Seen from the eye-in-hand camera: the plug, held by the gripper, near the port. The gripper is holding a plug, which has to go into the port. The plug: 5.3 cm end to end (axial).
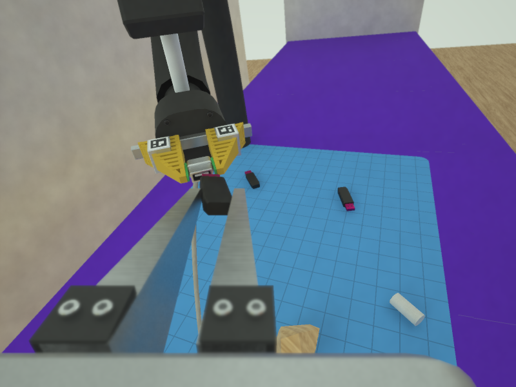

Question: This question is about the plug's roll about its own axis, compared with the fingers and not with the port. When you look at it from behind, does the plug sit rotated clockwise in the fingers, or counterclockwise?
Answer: clockwise
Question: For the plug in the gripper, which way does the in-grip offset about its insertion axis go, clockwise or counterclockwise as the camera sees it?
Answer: clockwise
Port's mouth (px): [202, 175]
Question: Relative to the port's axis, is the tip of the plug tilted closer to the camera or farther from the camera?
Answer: Farther
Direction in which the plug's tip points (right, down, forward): [-0.23, -0.36, 0.90]
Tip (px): [210, 177]
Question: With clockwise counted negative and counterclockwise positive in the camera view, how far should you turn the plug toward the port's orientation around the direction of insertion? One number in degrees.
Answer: +15.4°
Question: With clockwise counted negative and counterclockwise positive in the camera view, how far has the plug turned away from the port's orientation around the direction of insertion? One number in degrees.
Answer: -15.4°
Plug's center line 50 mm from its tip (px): [218, 206]
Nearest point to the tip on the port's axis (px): [202, 179]
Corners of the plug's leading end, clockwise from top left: [201, 173], [219, 174], [219, 180], [201, 179]
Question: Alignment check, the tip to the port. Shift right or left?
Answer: Left
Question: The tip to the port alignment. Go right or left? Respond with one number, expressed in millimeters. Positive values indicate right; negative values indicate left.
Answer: -5
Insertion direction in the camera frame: [-0.25, -0.40, 0.88]
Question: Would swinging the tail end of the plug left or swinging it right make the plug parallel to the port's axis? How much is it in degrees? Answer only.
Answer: Right, 0.5 degrees
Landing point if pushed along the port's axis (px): [209, 174]
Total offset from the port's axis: 5 mm
